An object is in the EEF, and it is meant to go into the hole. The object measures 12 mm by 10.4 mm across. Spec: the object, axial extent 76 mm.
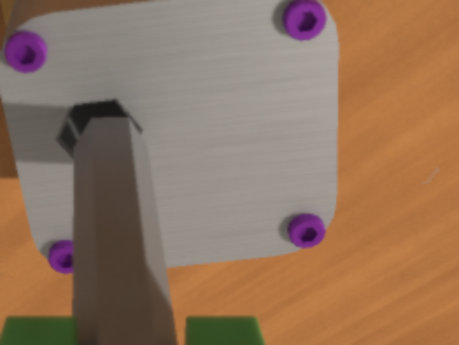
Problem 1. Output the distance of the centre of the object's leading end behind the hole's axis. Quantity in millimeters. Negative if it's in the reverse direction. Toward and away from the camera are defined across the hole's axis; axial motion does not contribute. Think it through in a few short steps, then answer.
Tip at (110, 146), hole at (99, 134)
Gap along the axis ≈ 2.9 mm
Pushed straight in, it lands at (110, 137)
Its miss has a component of 2.8 px away from the viewer
Scale that way ≈ 5.28 px/mm
Offset = 2.8 / 5.28 = 0.5 mm
Final answer: +0.5
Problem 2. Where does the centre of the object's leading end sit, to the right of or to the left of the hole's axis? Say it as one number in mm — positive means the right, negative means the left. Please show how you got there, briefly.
Tip at (110, 146), hole at (99, 134)
Gap along the axis ≈ 2.9 mm
Pushed straight in, it lands at (110, 137)
Its miss has a component of 11.6 px to the right
Scale that way ≈ 6.04 px/mm
Offset = 11.6 / 6.04 = 1.9 mm
Final answer: +1.9
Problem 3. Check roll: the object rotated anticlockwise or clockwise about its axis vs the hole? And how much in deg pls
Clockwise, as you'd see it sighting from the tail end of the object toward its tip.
7° clockwise
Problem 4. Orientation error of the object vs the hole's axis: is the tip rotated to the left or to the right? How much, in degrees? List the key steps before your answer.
Tip at (110, 146)
30 mm back along its center line: (118, 250)
If it were straight, that would be at (111, 258)
The difference has a component of 6.8 px to the right
At about 7.55 px/mm, that's 6.8 / 7.55 = 0.9 mm
Its tail end leans asin(0.9 / 30) = 2° that way, so its tip points to the left
Final answer: 2° left
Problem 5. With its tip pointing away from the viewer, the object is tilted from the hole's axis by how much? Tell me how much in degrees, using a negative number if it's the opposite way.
+2
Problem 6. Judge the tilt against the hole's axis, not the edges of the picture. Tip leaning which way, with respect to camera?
Away from the camera.
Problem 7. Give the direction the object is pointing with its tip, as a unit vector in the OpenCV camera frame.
[-0.05, -0.49, 0.87]
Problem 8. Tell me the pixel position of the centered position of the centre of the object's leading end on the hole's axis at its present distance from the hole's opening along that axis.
(98, 143)
